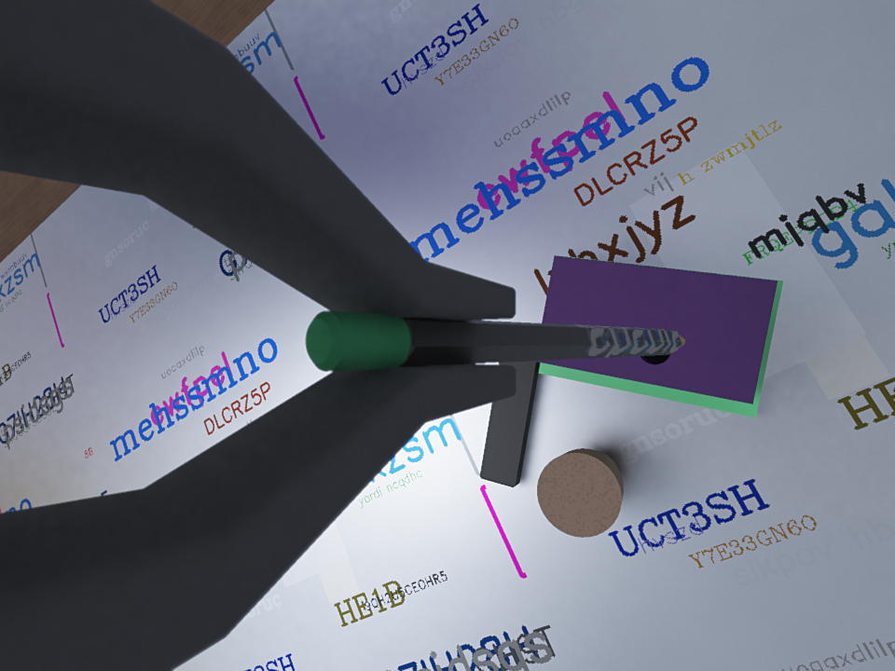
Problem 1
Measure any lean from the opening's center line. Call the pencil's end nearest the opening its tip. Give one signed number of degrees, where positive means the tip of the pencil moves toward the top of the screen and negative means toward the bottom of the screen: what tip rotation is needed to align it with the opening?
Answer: -2
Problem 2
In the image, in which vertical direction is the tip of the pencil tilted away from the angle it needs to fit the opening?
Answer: Up
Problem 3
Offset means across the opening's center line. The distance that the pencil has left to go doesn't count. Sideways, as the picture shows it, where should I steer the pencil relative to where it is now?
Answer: Further left
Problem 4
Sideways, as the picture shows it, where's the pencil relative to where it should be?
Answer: Too far right
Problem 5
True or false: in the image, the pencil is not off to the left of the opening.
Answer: True
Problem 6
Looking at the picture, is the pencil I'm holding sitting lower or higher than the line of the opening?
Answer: higher
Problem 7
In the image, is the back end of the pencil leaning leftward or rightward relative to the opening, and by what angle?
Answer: Leftward, 19°
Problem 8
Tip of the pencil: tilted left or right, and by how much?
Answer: Right by 19°
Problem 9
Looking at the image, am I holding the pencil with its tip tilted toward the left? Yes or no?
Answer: No
